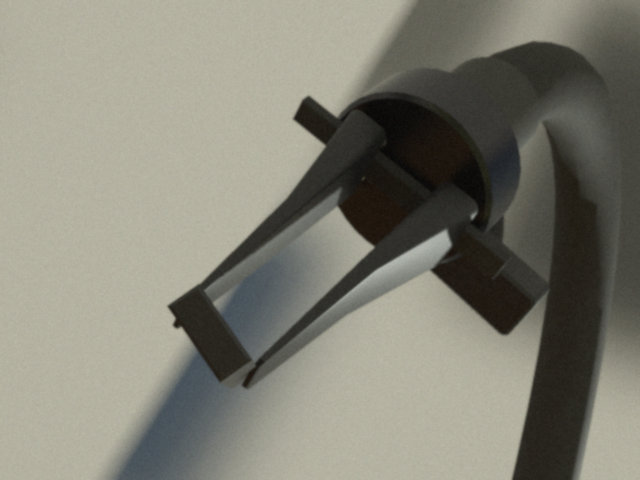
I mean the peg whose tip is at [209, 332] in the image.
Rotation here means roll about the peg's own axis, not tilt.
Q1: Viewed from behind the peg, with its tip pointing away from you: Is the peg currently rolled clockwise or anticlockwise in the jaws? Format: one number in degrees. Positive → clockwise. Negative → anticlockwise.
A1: -14.2
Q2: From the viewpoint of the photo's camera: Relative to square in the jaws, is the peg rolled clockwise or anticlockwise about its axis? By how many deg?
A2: 14.2° clockwise
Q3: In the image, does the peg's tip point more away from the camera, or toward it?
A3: Toward
